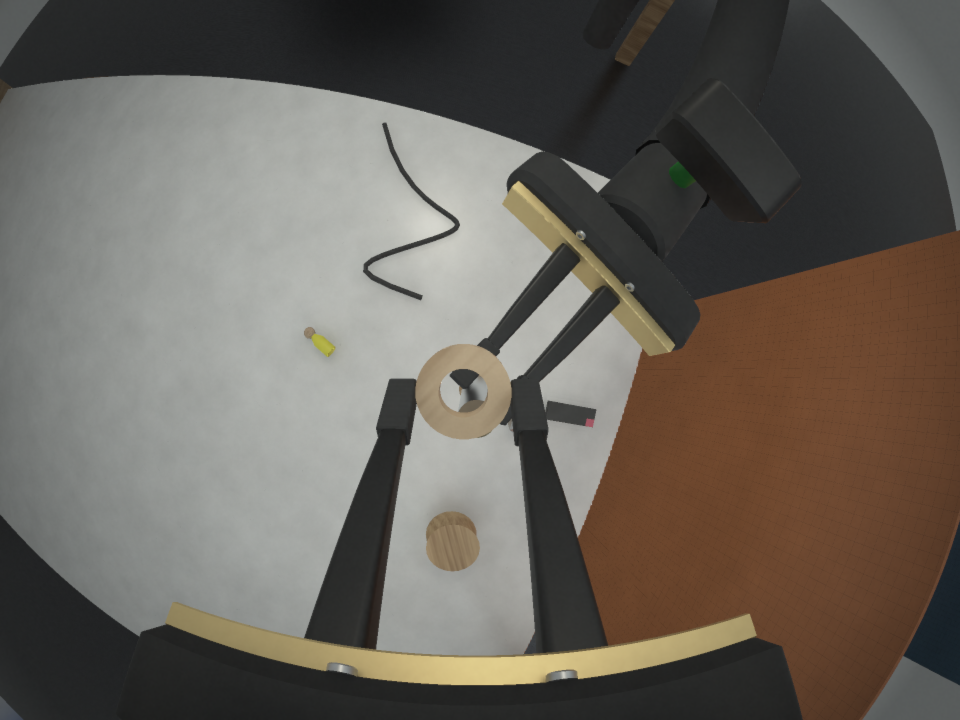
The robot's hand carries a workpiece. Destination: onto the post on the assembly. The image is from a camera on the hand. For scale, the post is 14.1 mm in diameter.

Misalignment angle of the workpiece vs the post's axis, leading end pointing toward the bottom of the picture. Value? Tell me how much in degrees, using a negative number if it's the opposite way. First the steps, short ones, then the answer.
Leading end at [463, 389]
10 mm back along its center line: [462, 395]
If it were straight, that would be at [462, 395]
The difference has a component of 0.0 px toward the bottom of the picture
At about 3.34 px/mm, that's 0.0 / 3.34 = 0.0 mm
Its back end leans asin(0.0 / 10) = 0° that way
=> 0

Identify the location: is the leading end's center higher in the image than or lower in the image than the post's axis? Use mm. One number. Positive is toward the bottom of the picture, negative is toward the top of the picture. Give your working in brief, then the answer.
Leading end at [463, 389], post at [476, 419]
Gap along the axis ≈ 12.2 mm
Pushed straight on, it lands at [464, 383]
Its miss has a component of 36.0 px toward the top of the picture
Scale that way ≈ 2.78 px/mm
Offset = 36.0 / 2.78 = 12.9 mm
=> -12.9
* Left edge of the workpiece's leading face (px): [418, 389]
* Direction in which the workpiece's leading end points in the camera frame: [0.00, -0.10, 0.99]
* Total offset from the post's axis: 13.6 mm
